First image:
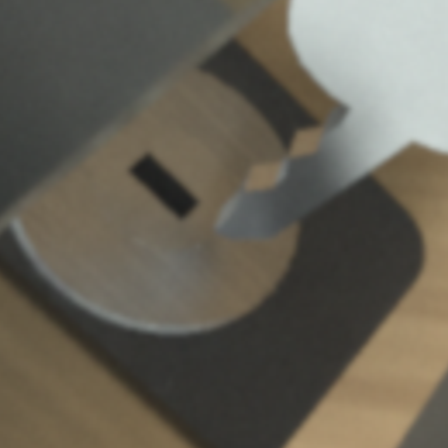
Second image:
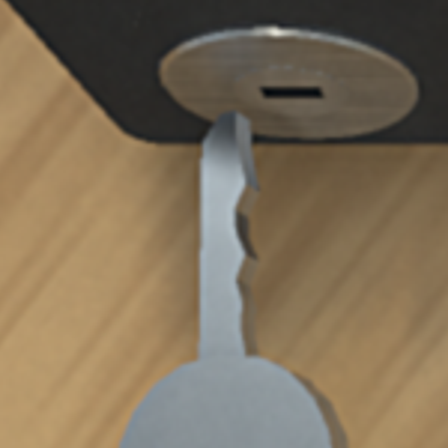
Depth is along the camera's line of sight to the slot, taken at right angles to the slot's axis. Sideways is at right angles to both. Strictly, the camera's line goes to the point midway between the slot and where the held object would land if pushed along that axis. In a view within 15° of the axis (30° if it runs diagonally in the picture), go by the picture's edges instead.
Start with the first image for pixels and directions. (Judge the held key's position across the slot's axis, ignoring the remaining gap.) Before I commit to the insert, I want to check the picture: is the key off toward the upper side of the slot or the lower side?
It's off toward the lower side in the picture.
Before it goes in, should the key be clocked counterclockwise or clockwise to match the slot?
clockwise
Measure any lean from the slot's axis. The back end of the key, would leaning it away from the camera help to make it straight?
Yes
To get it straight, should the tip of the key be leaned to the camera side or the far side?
Lean it 2° to the camera side.
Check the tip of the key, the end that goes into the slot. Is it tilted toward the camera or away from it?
Away from it
